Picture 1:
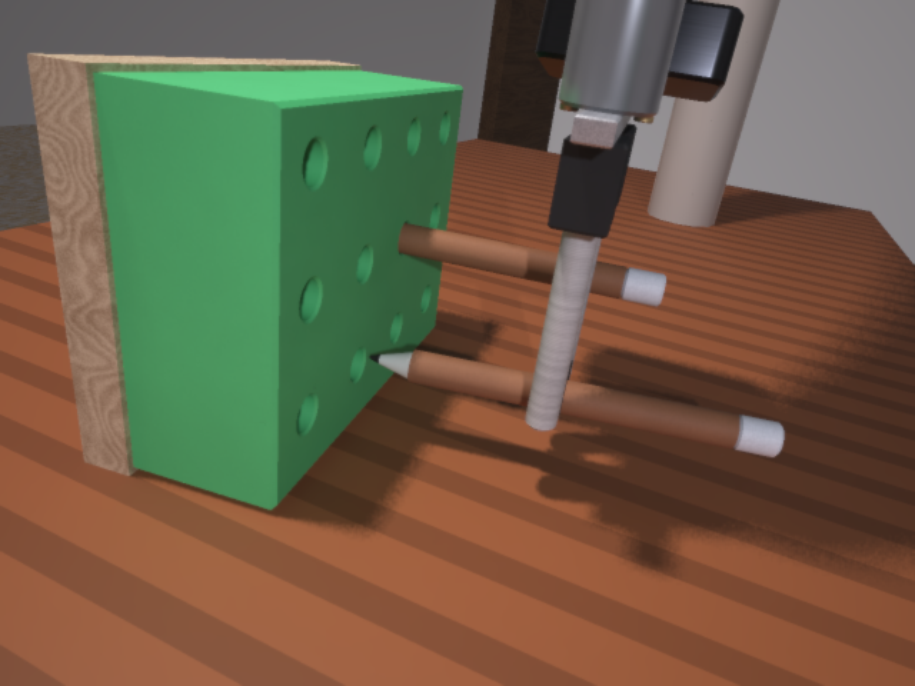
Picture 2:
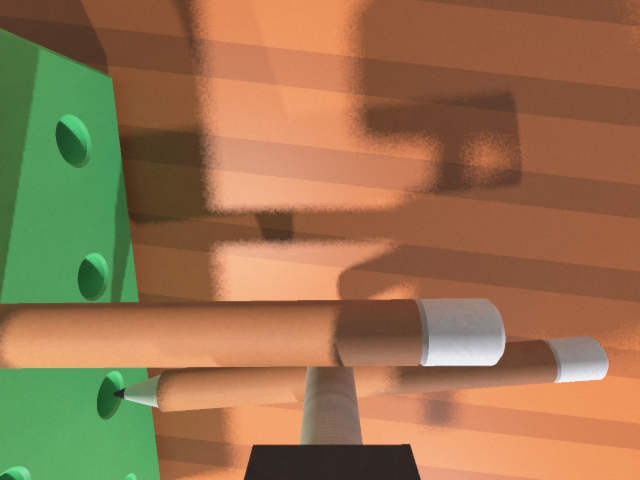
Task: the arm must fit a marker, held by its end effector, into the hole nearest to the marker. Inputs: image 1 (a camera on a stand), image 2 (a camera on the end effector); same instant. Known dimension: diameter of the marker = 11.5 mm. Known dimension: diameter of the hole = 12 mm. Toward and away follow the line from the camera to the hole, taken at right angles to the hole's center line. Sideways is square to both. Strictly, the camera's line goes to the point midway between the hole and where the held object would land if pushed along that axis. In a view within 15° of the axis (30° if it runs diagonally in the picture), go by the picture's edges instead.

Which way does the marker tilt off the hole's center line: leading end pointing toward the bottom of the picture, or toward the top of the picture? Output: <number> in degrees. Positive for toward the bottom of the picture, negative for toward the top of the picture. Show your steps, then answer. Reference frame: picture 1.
Leading end at [369, 357]
50 mm back along its center line: [510, 385]
If it were straight, that would be at [508, 391]
The difference has a component of 6.2 px toward the top of the picture
At about 2.98 px/mm, that's 6.2 / 2.98 = 2.1 mm
Its tail end leans asin(2.1 / 50) = 2° that way, so its leading end points toward the bottom of the picture
Answer: +2

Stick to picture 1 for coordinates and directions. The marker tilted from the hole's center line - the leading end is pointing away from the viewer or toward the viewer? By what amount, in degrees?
Toward, 4°

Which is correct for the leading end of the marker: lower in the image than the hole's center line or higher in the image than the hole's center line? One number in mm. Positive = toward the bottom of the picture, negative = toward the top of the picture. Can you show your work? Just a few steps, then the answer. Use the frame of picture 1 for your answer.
Leading end at [369, 357], hole at [358, 365]
Gap along the axis ≈ 3.2 mm
Pushed straight in, it lands at [361, 354]
Its miss has a component of 10.7 px toward the top of the picture
Scale that way ≈ 2.86 px/mm
Offset = 10.7 / 2.86 = 3.7 mm
Answer: -3.7
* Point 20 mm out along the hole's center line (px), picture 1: [412, 378]
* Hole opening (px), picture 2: [111, 394]
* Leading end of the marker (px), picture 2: [114, 394]
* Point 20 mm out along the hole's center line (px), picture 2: [176, 394]
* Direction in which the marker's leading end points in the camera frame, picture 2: [-0.99, 0.09, 0.04]
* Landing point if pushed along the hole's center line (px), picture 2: [104, 394]

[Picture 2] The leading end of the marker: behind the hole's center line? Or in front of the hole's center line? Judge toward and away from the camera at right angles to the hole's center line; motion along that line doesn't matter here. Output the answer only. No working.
In front
